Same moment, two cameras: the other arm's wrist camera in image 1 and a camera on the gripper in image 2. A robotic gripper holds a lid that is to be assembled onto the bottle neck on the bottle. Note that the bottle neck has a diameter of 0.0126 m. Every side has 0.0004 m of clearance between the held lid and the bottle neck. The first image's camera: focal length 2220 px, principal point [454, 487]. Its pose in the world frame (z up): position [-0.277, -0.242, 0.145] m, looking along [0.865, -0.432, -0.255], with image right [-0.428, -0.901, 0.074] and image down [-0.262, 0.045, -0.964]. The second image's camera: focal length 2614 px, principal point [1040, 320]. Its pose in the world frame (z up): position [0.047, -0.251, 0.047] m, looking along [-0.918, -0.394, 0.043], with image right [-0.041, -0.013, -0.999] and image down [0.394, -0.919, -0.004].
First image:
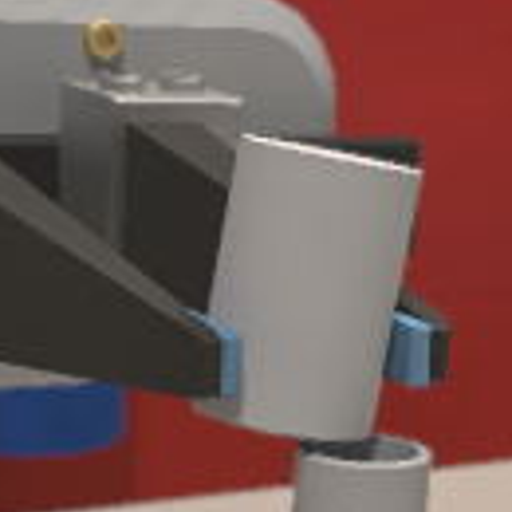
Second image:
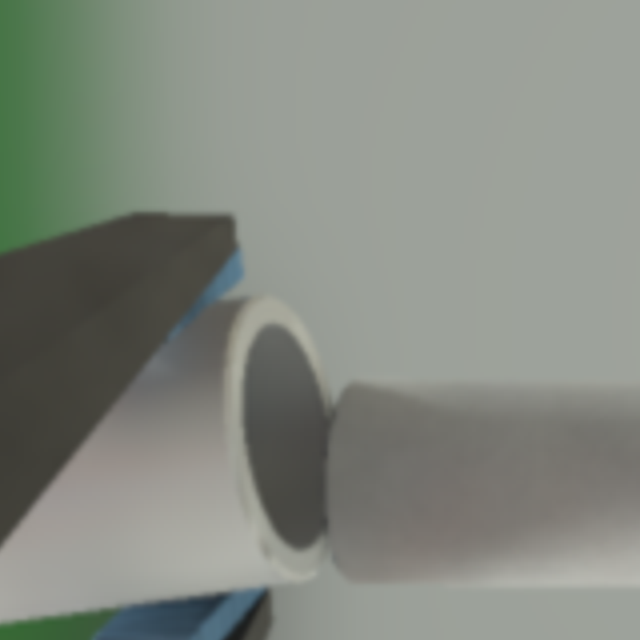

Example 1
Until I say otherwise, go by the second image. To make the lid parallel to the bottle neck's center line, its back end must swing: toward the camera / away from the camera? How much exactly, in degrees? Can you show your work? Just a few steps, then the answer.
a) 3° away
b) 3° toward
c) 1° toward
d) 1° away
Leading end at [288, 436]
10 mm back along its center line: [124, 460]
If it were straight, that would be at [120, 435]
The difference has a component of 3.1 px away from the camera
At about 6.71 px/mm, that's 3.1 / 6.71 = 0.5 mm
Its back end leans asin(0.5 / 10) = 3° that way, so its leading end points toward the camera
Answer: b
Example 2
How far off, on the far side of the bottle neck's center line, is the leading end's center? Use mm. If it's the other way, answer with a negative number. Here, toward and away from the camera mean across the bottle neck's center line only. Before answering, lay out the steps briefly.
The second image: leading end at [288, 436], bottle neck at [353, 481]
The first image: leading end at [280, 420], bottle neck at [363, 448]
Let g be the gap along the axis, d the offset away from the second image's camera, and s the offset downward in the second image
s ≈ -2.6 mm
In the second image it looks 3.7 mm out along the axis: 0.96 g - 0.29 d = 3.7
In the first image it looks -8.0 mm across the axis (right is positive): 0.77 d + 0.64 s = -8.0
Solving: g = 1.4 mm, d = -8.2 mm
Answer: -8.2
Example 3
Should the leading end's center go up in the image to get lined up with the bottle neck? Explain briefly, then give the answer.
Leading end at [288, 436], bottle neck at [353, 481]
Gap along the axis ≈ 1.4 mm
Pushed straight on, it lands at [312, 436]
Its miss has a component of 43.9 px up in the image
Scale that way ≈ 16.74 px/mm
Offset = 43.9 / 16.74 = 2.6 mm
Answer: No
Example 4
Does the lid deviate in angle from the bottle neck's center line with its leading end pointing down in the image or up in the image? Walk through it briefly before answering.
Leading end at [288, 436]
10 mm back along its center line: [124, 460]
If it were straight, that would be at [120, 435]
The difference has a component of 24.6 px down in the image
At about 17.1 px/mm, that's 24.6 / 17.1 = 1.4 mm
Its back end leans asin(1.4 / 10) = 8° that way, so its leading end points up in the image
Answer: Up
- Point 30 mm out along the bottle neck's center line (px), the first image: [385, 122]
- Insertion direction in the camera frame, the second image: [1.00, 0.00, -0.04]
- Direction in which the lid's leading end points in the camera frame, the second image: [0.99, -0.14, -0.08]
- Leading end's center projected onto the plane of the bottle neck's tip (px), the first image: [279, 435]
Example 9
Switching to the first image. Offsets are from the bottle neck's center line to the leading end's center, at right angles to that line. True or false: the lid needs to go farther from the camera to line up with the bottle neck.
False
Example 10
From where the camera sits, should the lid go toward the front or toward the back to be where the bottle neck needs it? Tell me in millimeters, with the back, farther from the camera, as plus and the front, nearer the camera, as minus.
-3.3 mm
